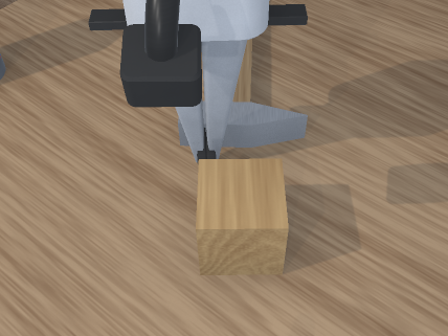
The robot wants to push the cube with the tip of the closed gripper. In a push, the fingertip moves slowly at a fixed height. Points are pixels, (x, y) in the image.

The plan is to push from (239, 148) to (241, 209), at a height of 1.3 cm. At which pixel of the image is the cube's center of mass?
(240, 217)

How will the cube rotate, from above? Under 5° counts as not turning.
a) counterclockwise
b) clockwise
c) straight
c
